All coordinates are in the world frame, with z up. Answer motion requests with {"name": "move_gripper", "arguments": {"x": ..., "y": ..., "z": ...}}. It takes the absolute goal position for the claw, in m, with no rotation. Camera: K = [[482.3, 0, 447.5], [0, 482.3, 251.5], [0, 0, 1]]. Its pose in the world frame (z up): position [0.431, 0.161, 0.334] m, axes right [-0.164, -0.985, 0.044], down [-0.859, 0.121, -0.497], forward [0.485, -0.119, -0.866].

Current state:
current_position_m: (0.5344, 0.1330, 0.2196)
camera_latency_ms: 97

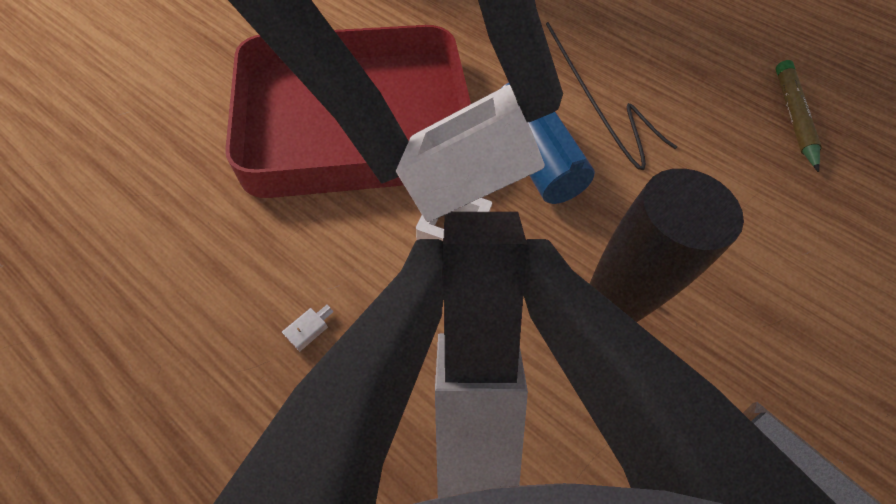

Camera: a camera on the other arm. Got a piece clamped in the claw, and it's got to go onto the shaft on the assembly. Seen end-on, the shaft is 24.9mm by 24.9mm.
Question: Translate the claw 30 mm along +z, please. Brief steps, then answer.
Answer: Now at (0.5344, 0.1330, 0.2196)
Move by (0.0000, 0.0000, 0.0300)
x: 0.5344 + 0.0000 = 0.5344
y: 0.1330 + 0.0000 = 0.1330
z: 0.2196 + 0.0300 = 0.2496
Final answer: {"name": "move_gripper", "arguments": {"x": 0.5344, "y": 0.1330, "z": 0.2496}}
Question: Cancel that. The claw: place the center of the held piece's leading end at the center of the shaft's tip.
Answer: {"name": "move_gripper", "arguments": {"x": 0.5179, "y": 0.1357, "z": 0.2142}}
